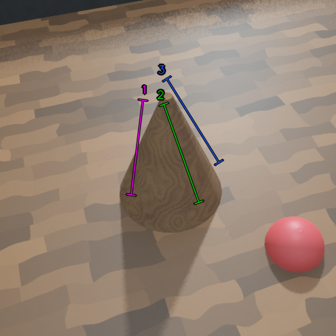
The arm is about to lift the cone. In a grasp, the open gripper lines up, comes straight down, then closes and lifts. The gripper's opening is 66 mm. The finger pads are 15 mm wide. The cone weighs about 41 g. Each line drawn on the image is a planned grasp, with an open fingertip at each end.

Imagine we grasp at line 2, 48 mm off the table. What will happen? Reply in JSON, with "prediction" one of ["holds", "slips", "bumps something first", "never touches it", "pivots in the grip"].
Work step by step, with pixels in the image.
Open fingertips: (163, 104) and (198, 202)
Way in: clear.
The fingers overlap it by 21 mm from their tips.
Width at the pads: 21 mm
Once gripped, the pads press on it about 20° from head-on.
Weight: about 41 g
Center of mass: (169, 167), 2 mm horizontally from the middle of where it's gripped
The pads can hold that.
Answer: {"prediction": "holds"}
